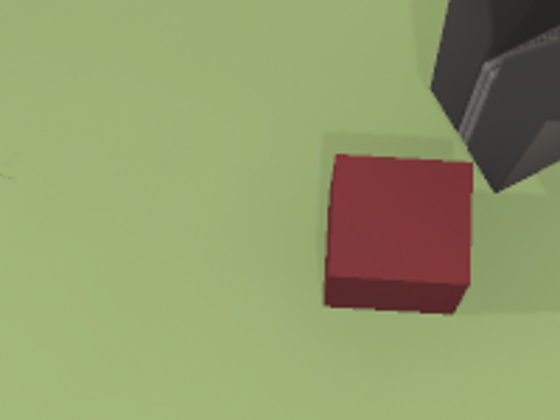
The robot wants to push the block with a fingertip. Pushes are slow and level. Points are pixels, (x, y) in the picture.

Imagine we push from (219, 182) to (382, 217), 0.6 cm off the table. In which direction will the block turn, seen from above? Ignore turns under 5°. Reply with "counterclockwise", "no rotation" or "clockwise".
clockwise
